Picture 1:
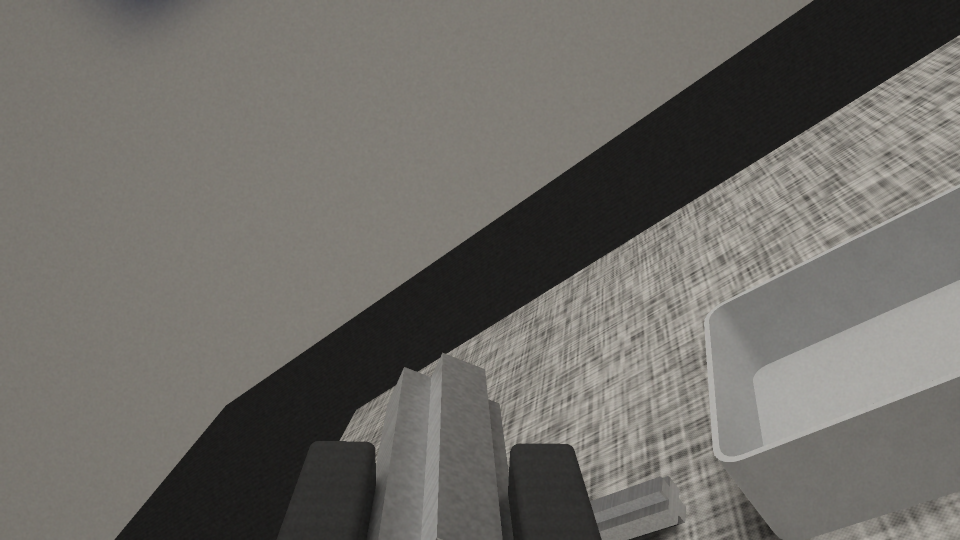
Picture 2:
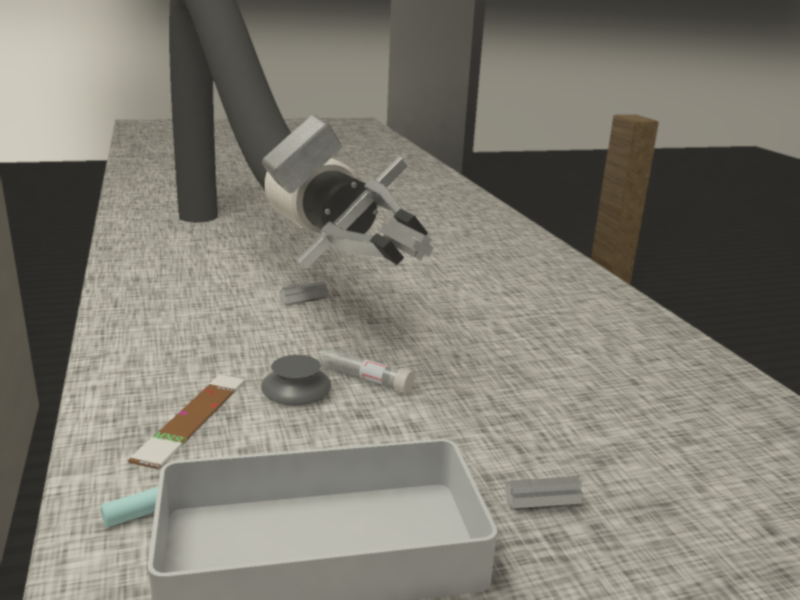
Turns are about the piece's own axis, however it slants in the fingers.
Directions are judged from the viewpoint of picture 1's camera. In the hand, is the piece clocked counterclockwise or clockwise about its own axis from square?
clockwise
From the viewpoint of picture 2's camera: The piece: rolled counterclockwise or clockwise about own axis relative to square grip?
counterclockwise
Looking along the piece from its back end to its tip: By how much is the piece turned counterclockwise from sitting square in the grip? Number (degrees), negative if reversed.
-21.9
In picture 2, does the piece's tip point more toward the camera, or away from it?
toward
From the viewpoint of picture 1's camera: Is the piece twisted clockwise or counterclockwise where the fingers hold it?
clockwise
